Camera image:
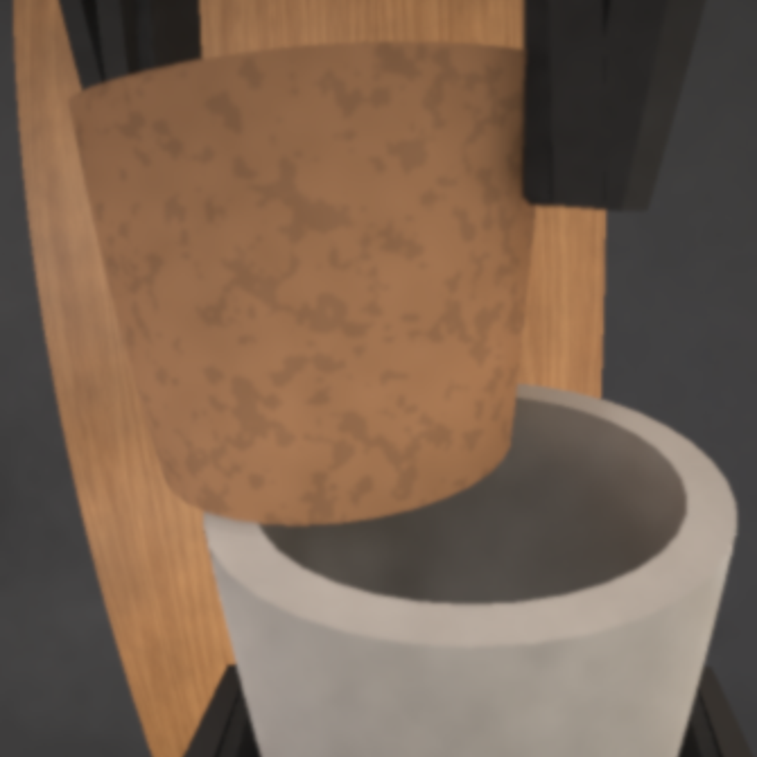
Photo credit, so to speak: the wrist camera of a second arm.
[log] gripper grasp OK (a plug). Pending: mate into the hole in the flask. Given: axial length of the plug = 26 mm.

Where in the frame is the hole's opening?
(470, 473)
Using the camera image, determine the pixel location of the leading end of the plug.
(335, 434)
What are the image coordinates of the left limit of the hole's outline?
(255, 487)
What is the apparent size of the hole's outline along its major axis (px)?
431
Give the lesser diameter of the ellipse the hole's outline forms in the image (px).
209
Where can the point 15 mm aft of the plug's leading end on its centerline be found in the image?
(317, 226)
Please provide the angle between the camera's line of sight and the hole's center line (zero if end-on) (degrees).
63
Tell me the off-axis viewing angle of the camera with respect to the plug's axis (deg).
66
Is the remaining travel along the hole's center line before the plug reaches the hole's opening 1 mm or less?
yes
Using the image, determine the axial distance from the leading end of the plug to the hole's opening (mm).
0.3
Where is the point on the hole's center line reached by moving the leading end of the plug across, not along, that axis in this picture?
(470, 468)
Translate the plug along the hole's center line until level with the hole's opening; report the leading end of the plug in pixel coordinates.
(335, 438)
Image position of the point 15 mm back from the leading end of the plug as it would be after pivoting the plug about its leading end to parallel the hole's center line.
(317, 226)
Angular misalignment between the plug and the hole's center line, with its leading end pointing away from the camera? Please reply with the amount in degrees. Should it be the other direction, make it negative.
0
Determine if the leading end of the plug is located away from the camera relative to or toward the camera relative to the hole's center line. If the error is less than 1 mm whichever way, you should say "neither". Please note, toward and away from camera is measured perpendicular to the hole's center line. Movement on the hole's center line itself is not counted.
away
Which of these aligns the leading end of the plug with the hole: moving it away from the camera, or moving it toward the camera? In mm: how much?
6.6 mm toward
